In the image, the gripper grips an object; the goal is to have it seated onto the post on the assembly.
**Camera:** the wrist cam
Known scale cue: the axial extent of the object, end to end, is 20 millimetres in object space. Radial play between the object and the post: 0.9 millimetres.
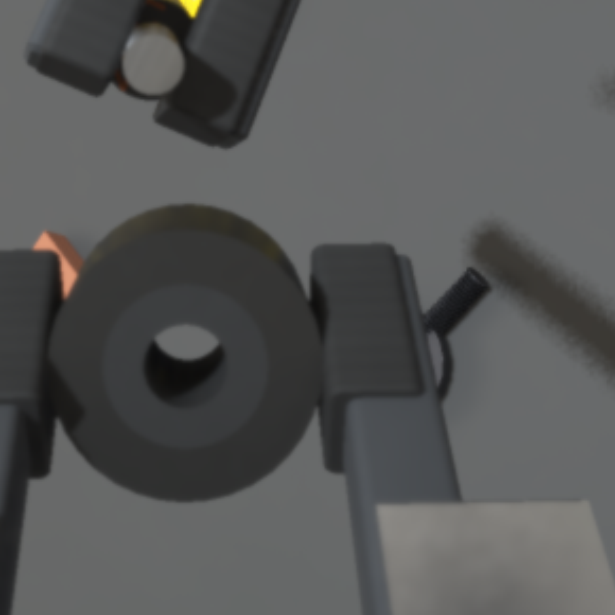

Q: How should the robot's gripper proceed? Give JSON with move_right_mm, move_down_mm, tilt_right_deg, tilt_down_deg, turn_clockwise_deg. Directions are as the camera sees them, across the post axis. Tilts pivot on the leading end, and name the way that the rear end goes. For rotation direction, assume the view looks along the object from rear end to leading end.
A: {"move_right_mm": -4.3, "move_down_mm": -33.1, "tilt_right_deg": 3, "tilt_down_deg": 3, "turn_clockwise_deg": 0}
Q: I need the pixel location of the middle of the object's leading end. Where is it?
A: (187, 322)
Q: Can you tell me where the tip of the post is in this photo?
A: (153, 64)
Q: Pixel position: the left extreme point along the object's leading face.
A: (67, 323)
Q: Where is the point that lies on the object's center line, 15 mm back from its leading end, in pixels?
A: (186, 354)
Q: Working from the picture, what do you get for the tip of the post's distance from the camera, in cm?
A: 16.2 cm
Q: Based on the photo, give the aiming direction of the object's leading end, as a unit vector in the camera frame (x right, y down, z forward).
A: [0.00, -0.04, 1.00]
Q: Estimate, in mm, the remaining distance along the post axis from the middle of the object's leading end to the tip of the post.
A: Unclear when looking along the axis: probably 0 to 13 mm. A look from the side would settle it.
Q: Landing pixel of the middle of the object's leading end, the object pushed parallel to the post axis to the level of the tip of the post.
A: (187, 315)
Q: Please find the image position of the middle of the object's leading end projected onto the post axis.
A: (153, 67)
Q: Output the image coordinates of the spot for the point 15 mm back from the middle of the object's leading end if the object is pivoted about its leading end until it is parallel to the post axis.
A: (193, 361)
